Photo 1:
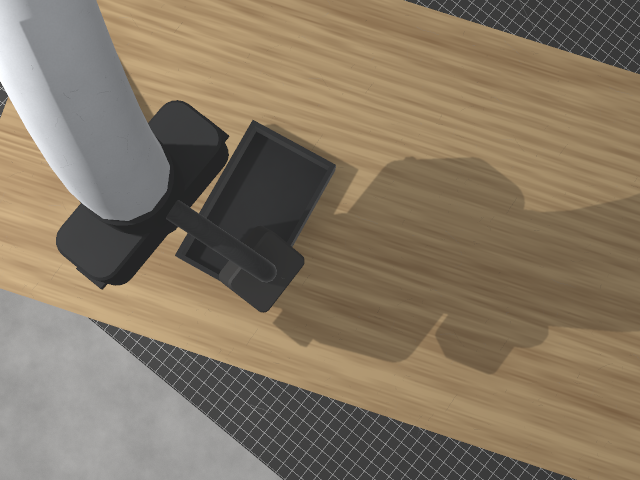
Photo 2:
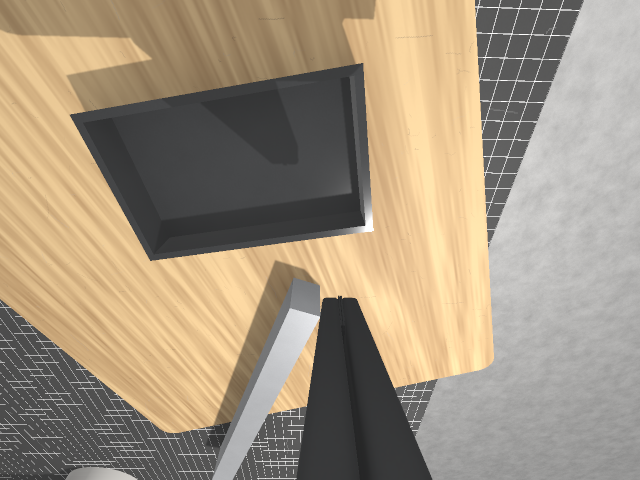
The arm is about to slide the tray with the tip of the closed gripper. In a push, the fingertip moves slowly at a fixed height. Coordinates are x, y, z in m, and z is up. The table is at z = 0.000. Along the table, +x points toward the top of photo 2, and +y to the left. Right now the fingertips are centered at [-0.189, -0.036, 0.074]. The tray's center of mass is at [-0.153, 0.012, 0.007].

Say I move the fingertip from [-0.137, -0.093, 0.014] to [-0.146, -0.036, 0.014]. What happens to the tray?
It slides along with almost no turn.
